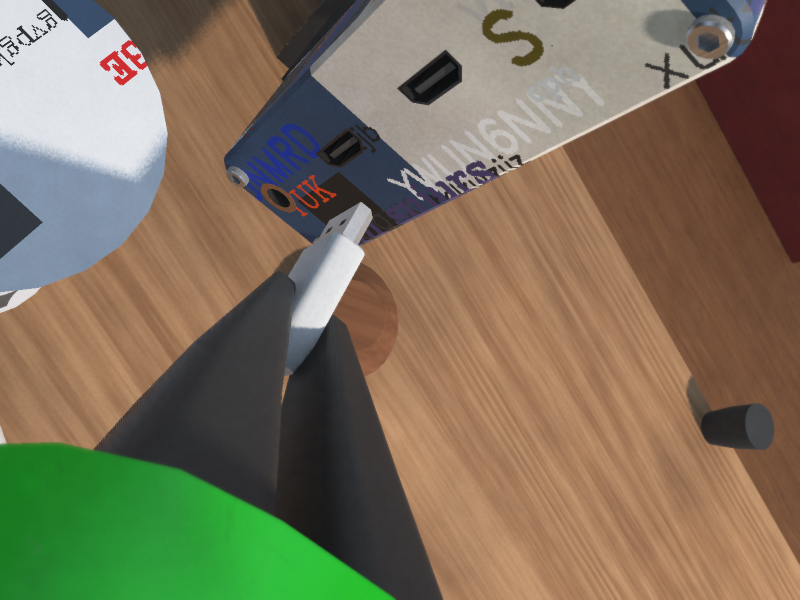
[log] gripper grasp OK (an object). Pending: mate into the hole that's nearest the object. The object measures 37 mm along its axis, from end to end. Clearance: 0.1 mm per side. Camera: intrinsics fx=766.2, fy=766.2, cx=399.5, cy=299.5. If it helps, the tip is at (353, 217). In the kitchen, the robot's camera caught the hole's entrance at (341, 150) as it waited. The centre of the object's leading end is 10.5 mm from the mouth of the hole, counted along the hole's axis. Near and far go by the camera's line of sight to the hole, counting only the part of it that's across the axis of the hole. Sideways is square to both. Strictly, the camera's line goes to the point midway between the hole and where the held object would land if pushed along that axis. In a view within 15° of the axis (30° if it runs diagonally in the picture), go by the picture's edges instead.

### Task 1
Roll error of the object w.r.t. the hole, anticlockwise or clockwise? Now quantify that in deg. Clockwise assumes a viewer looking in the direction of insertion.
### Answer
1° clockwise
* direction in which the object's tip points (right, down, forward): [0.41, -0.81, 0.43]
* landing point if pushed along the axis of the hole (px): (376, 181)
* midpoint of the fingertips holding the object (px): (297, 314)
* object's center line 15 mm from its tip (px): (320, 274)
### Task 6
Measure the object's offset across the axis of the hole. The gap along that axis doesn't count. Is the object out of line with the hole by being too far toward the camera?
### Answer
No
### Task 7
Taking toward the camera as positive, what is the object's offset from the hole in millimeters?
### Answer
-2 mm
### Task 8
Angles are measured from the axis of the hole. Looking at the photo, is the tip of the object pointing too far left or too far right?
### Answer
It's pointing too far left.
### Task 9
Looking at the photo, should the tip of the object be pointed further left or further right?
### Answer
It should be pointed further right.
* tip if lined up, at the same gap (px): (316, 186)
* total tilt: 3°
